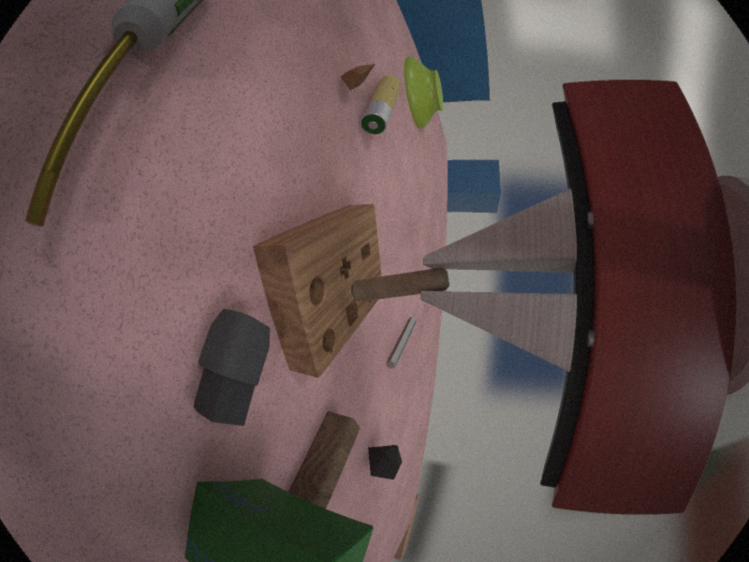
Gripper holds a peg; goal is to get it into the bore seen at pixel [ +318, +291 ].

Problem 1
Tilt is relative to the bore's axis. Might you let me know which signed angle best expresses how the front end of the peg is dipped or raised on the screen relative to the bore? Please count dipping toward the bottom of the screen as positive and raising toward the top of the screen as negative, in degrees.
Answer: +11°

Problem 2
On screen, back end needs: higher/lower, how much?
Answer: Lower, 11°

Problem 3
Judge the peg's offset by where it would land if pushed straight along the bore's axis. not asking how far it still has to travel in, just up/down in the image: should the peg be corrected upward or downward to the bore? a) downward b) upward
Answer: a

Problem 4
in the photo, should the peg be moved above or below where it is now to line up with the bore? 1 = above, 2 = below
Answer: 2

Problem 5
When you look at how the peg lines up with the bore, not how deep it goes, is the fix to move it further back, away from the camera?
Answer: No
